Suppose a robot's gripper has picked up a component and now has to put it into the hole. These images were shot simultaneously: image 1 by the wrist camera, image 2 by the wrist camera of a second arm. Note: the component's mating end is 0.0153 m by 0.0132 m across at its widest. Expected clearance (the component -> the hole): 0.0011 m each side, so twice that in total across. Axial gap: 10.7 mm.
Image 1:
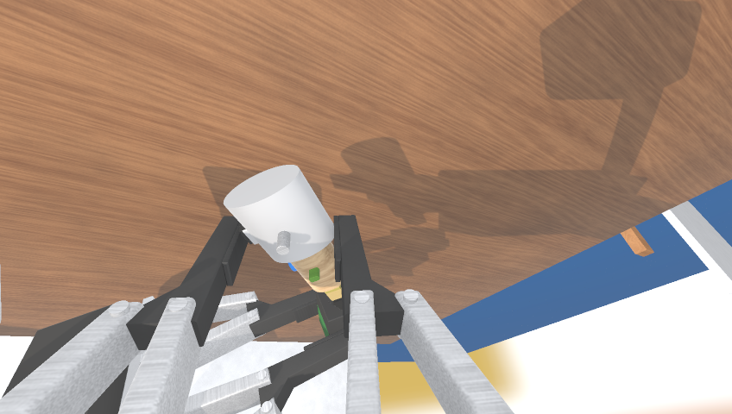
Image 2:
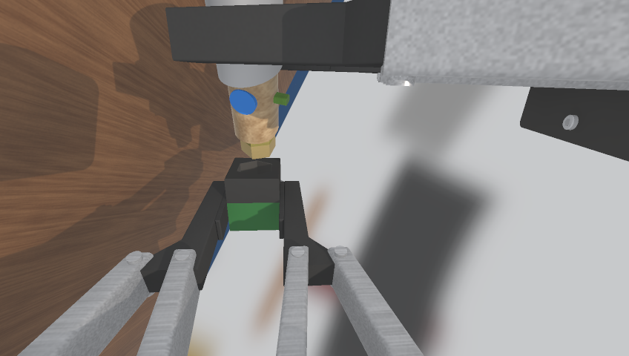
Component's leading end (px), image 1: (338, 288)
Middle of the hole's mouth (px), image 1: (344, 296)
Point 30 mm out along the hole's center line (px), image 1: (341, 254)
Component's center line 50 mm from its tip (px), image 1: (290, 224)
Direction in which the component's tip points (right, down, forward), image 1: [0.34, 0.69, 0.63]
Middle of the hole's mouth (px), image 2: (255, 167)
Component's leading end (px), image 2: (258, 149)
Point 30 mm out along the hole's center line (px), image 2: (251, 103)
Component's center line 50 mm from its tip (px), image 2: (249, 29)
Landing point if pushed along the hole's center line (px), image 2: (259, 170)
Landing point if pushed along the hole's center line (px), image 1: (339, 302)
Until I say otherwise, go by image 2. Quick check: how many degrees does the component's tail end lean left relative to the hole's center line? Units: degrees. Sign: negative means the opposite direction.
1.7
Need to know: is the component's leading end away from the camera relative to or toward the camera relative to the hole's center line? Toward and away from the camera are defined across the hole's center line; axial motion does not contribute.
Toward
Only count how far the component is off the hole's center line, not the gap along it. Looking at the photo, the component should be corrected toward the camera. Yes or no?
No
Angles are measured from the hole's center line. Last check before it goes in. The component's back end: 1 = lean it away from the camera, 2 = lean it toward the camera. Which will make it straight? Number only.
1
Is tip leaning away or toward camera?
away
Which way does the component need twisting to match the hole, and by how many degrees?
Counterclockwise, 17.5°
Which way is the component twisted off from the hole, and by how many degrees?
Clockwise, 17.5°
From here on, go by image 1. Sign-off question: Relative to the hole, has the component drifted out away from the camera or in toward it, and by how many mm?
In toward the camera, 4 mm
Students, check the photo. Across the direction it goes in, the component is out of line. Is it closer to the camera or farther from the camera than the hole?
Closer
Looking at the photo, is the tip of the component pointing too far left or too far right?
It's pointing too far right.
